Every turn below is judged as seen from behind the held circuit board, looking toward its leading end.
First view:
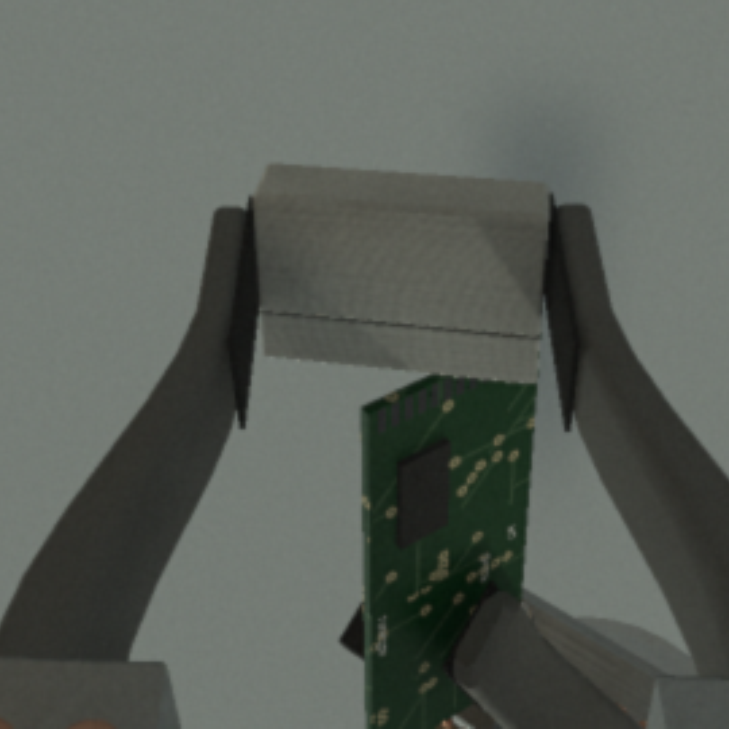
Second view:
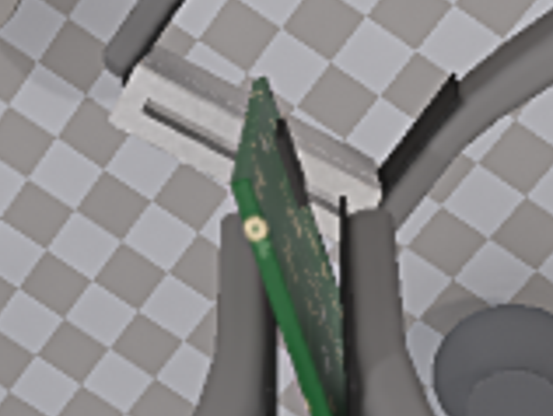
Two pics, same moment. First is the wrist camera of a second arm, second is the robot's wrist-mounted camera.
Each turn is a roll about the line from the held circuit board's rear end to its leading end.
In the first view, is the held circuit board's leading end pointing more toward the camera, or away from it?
Toward
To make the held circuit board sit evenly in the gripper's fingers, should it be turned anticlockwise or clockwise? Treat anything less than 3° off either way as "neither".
Clockwise
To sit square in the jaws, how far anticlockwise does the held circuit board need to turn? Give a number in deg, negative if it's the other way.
-17
